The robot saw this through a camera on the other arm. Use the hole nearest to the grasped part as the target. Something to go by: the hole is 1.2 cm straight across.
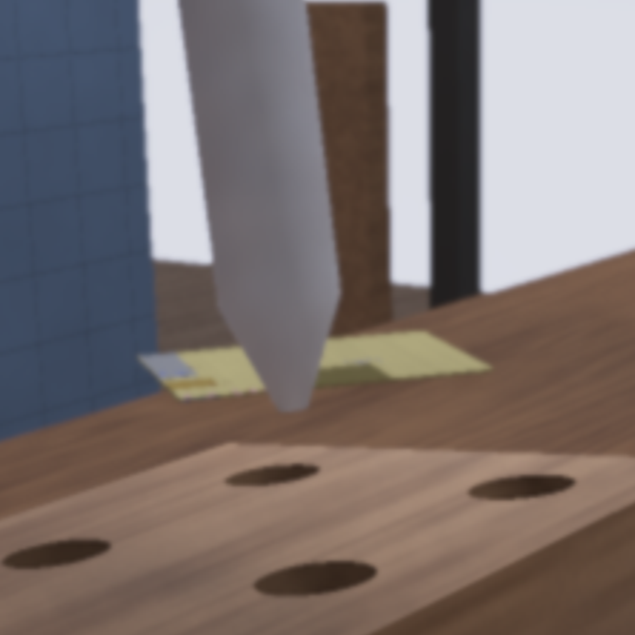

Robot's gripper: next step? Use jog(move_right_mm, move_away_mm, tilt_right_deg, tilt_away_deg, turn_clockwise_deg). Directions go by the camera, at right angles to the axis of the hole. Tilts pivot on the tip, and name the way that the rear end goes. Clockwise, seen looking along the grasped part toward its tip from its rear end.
jog(0.1, 0.0, 0, 0, 0)
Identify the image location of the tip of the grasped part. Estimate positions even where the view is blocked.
(292, 408)
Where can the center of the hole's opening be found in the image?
(315, 578)
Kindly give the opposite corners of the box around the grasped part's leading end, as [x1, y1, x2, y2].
[278, 405, 307, 411]
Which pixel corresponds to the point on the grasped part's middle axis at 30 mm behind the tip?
(251, 82)
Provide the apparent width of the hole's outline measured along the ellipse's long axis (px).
125 px
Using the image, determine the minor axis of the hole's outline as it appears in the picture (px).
32 px
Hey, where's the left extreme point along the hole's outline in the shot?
(253, 586)
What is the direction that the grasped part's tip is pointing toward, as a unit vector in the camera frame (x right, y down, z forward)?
[0.12, 0.97, 0.20]
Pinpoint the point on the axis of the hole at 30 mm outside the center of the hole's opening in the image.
(275, 264)
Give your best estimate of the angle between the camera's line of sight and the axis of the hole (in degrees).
75.0 deg
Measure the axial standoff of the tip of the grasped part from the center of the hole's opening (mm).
16.5 mm
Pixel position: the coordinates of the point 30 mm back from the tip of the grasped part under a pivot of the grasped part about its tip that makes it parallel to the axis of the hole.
(251, 82)
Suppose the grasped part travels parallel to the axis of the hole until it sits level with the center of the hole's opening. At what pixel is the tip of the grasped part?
(314, 578)
